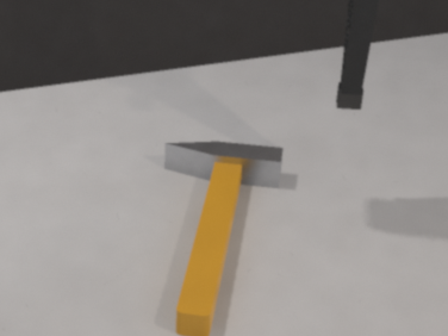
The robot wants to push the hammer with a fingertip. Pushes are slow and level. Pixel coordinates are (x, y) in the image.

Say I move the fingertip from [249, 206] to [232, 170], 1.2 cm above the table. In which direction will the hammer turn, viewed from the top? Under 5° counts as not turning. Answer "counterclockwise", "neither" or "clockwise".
clockwise
